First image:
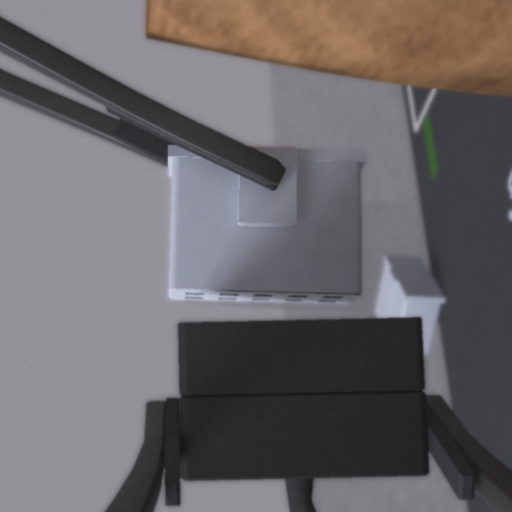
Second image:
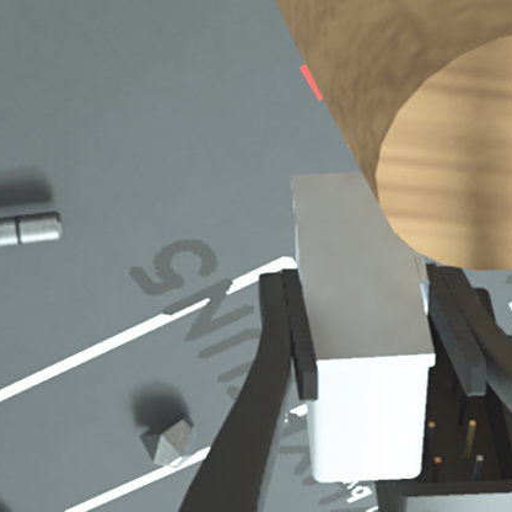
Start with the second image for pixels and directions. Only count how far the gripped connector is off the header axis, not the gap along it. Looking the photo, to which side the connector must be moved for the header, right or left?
Right
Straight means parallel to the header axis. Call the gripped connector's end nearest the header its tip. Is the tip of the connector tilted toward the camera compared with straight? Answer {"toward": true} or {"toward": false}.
{"toward": true}
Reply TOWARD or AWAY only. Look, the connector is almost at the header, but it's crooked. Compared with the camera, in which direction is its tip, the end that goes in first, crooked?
TOWARD
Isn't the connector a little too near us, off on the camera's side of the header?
Yes
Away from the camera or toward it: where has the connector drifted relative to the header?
Toward it
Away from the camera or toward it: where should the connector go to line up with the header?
Away from it
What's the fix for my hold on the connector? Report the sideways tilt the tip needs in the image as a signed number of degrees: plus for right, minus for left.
-1.9°
